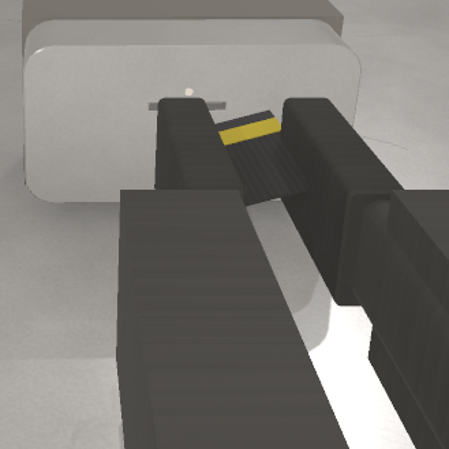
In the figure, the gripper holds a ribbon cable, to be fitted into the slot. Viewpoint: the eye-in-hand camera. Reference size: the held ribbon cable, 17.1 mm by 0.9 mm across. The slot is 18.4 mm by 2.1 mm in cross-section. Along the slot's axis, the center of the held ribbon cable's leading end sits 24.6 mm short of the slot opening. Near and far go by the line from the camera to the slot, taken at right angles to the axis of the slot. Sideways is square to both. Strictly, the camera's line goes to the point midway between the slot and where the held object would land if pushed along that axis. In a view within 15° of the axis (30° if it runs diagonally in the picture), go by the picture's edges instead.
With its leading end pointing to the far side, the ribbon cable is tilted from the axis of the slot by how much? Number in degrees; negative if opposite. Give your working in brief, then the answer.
Leading end at (229, 122)
30 mm back along its center line: (270, 191)
If it were straight, that would be at (265, 201)
The difference has a component of 7.9 px to the near side
At about 4.89 px/mm, that's 7.9 / 4.89 = 1.6 mm
Its rear end leans asin(1.6 / 30) = 3° that way, so its leading end points to the far side
Final answer: 3

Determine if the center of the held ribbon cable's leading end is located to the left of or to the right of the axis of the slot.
right

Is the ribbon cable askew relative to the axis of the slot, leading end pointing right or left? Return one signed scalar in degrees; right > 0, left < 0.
-3

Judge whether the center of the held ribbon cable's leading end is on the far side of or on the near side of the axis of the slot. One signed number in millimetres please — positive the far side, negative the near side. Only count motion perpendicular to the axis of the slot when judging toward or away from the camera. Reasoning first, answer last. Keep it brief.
Leading end at (229, 122), slot at (187, 106)
Gap along the axis ≈ 24.6 mm
Pushed straight in, it lands at (207, 74)
Its miss has a component of 23.3 px to the near side
Scale that way ≈ 3.78 px/mm
Offset = 23.3 / 3.78 = 6.2 mm
Final answer: -6.2

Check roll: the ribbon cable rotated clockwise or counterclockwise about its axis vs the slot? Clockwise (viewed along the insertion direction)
counterclockwise

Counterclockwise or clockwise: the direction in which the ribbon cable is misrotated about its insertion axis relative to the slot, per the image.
counterclockwise

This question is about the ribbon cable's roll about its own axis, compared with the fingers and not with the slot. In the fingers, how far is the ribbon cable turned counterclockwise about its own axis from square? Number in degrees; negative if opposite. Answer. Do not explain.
15

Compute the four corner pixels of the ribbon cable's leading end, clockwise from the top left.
(189, 130), (269, 109), (270, 113), (189, 134)

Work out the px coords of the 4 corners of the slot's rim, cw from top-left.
(149, 103), (226, 102), (225, 110), (149, 111)

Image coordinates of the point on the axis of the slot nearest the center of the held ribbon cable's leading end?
(206, 158)
